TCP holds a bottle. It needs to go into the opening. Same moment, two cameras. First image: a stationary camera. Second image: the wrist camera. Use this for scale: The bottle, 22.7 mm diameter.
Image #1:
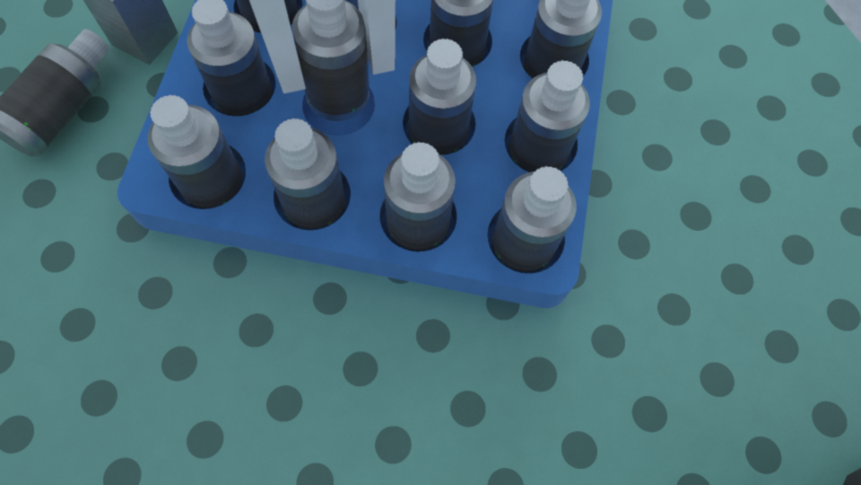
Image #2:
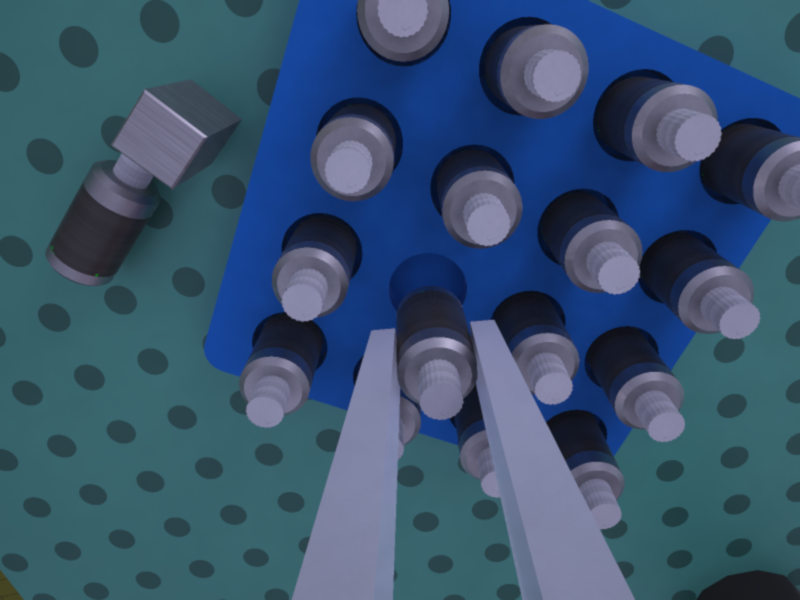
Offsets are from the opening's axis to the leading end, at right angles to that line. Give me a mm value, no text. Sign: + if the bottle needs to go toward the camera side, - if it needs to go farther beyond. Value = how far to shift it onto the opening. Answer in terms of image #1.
-4.3
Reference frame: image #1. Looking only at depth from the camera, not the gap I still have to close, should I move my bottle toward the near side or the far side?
Toward the far side.
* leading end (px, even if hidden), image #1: [338, 97]
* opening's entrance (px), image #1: [338, 103]
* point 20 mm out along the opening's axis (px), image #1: [333, 72]
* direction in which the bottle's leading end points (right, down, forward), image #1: [-0.05, 0.37, 0.93]
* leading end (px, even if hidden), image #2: [429, 314]
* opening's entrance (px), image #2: [427, 290]
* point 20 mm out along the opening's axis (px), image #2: [429, 314]
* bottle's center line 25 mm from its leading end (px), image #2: [434, 350]
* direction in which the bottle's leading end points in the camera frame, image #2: [-0.03, -0.42, 0.91]
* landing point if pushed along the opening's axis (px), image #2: [428, 301]
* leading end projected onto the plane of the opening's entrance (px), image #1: [341, 113]
